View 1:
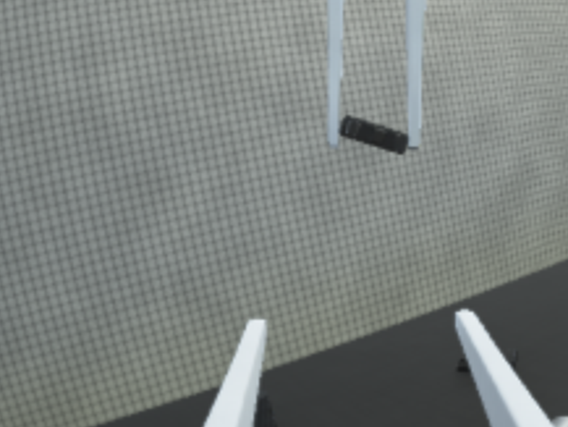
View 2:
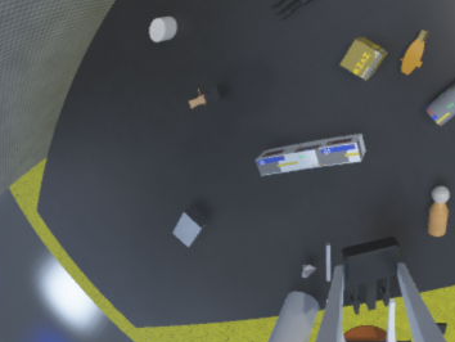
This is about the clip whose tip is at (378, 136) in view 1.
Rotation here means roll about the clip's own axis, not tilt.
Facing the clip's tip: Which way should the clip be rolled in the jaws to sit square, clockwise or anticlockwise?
Anticlockwise
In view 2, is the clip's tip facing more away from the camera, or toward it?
Away
